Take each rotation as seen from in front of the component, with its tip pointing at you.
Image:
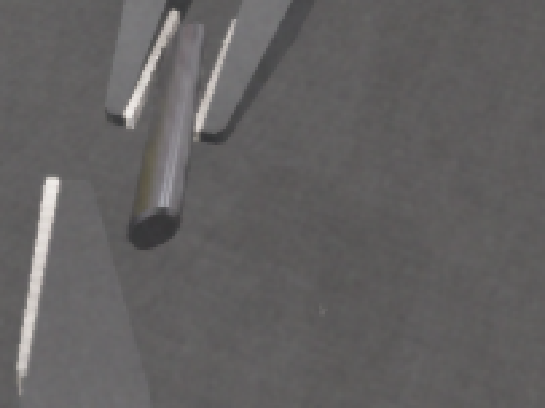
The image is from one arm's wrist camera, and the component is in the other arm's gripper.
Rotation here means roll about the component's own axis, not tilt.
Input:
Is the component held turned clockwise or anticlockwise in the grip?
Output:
Clockwise
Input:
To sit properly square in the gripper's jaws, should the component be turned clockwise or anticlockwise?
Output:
Anticlockwise
